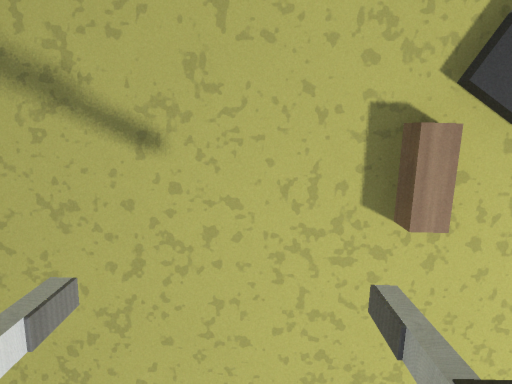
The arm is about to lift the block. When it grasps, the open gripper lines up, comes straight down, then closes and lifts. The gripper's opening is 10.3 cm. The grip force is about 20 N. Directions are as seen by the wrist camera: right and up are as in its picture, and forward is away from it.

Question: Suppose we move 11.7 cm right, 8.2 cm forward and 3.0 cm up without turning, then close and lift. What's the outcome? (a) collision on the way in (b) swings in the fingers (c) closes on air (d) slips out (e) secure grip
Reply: e
